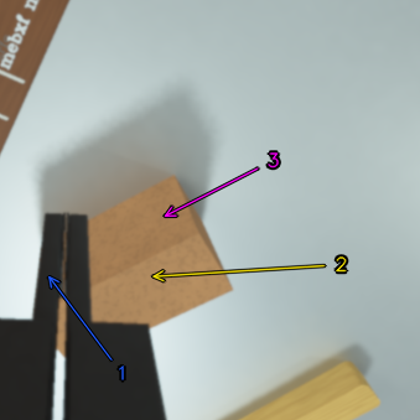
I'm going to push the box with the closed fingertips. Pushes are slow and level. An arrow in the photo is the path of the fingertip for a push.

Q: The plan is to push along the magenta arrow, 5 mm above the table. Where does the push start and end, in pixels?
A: From (257, 168) to (165, 215)

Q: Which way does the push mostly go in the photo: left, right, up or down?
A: left

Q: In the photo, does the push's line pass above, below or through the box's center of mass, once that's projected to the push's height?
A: Through it

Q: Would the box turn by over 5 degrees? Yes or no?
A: No
